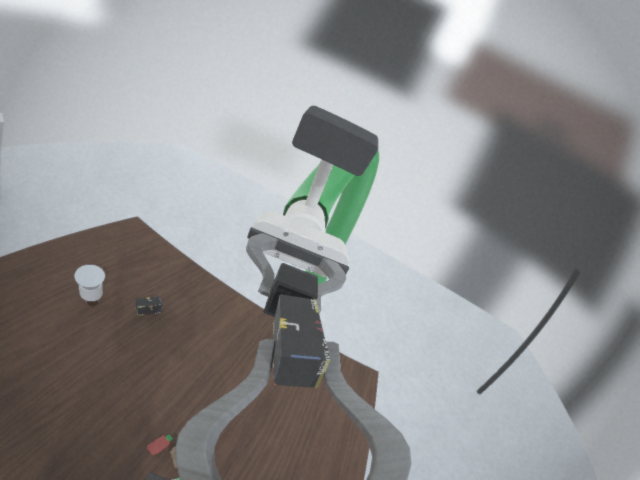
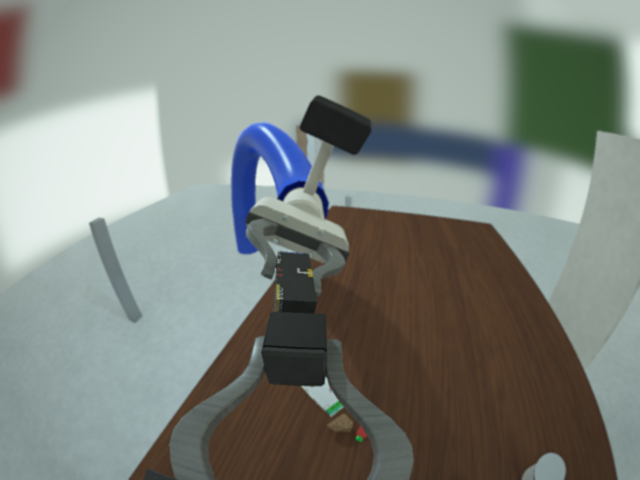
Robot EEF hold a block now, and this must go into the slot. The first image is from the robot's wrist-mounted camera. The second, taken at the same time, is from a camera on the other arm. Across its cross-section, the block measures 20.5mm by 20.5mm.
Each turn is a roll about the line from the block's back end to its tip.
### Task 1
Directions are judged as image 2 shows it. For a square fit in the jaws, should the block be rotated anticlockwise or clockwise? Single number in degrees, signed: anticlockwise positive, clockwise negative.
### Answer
-14

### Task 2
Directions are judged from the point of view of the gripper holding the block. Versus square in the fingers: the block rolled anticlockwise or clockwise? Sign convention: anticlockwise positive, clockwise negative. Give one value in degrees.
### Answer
-14

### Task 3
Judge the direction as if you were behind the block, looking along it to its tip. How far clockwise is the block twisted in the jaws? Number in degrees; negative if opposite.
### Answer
14
